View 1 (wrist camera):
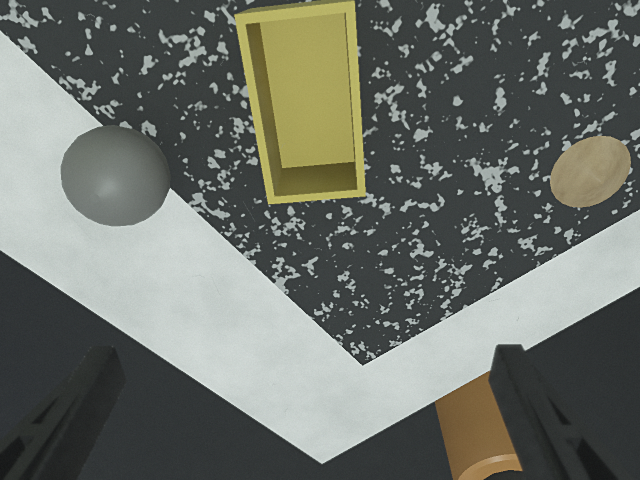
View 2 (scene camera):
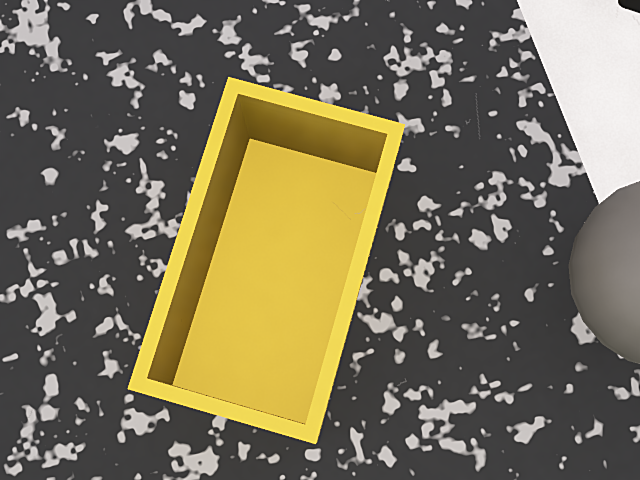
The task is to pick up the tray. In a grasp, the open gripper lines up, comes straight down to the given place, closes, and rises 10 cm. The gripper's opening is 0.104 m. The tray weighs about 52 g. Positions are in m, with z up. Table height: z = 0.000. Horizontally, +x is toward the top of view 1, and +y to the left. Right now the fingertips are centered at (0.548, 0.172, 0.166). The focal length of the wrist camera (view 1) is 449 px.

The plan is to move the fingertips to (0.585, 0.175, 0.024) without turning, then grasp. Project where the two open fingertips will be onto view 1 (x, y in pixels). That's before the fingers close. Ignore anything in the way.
(212, 107) and (415, 102)

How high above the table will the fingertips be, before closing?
0.024 m

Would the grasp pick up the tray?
Yes
